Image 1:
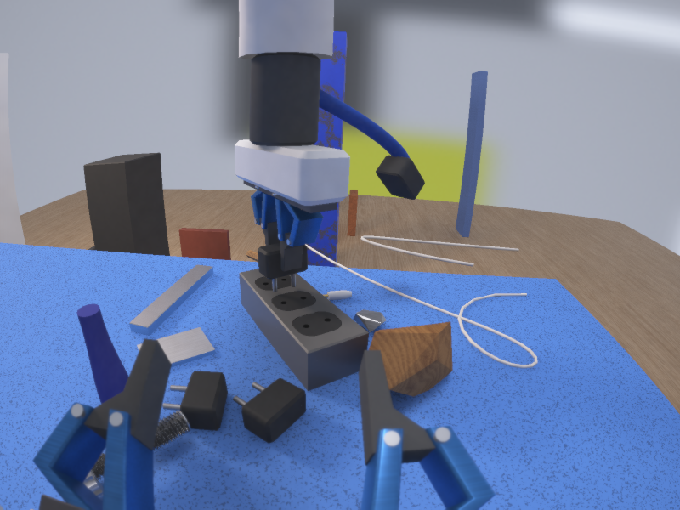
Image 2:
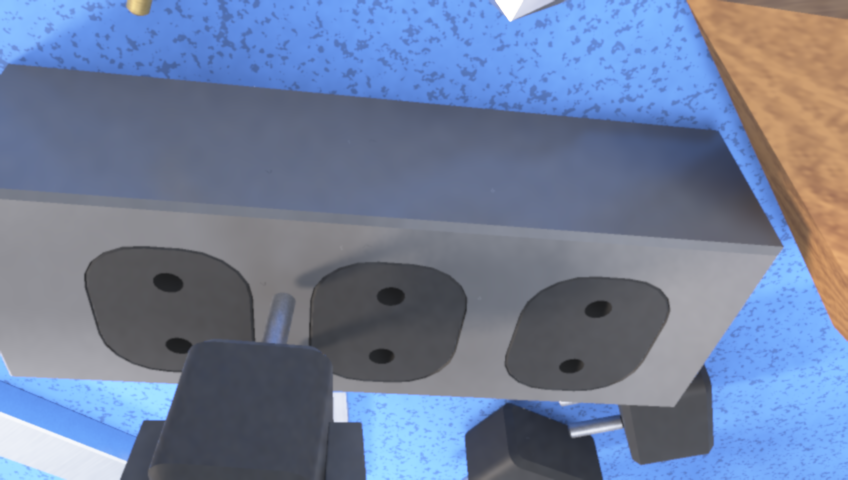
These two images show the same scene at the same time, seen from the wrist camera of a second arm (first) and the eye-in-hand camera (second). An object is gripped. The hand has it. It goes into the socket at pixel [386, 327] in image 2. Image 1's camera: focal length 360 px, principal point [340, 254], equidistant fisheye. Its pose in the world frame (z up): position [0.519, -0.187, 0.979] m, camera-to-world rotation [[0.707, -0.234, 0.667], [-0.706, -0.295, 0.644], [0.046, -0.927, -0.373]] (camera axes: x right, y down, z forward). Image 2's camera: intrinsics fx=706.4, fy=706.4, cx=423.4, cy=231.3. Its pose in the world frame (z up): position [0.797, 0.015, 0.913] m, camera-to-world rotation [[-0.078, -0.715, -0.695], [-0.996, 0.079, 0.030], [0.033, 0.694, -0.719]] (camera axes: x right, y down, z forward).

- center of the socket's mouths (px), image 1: [293, 300]
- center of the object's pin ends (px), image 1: [284, 289]
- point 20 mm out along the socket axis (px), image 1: [293, 279]
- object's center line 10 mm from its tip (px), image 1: [284, 278]
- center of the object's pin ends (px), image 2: [287, 330]
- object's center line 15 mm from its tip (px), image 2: [272, 397]
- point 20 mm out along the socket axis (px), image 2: [385, 416]
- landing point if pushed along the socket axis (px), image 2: [288, 321]
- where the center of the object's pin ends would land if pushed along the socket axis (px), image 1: [284, 291]

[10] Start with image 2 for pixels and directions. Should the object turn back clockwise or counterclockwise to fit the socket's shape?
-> clockwise

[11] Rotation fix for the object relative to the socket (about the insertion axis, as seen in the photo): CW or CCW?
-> CW

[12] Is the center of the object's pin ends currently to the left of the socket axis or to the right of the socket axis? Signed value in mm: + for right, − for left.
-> -19.1

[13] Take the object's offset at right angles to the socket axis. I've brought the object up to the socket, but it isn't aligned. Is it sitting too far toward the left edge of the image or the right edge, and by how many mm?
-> The left edge, 19.1 mm

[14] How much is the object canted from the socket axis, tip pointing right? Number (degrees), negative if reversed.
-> 3.9

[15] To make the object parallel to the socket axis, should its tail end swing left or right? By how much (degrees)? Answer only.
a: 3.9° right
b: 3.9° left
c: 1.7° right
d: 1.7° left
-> a
